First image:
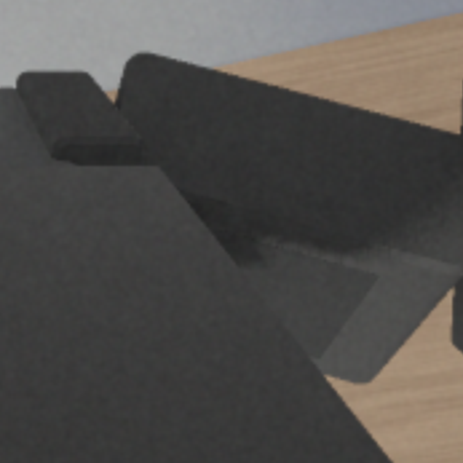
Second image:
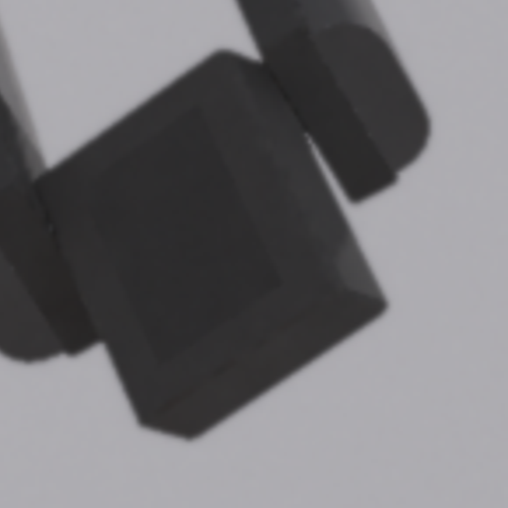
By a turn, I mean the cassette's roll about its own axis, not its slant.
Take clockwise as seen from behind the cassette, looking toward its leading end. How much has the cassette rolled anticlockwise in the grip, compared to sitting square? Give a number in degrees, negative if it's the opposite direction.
-18

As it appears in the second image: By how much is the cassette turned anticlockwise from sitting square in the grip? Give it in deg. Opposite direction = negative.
18

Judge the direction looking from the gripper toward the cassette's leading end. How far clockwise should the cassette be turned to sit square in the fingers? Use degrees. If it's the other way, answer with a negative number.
-18

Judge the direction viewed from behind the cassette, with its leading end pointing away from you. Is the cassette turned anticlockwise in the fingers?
no
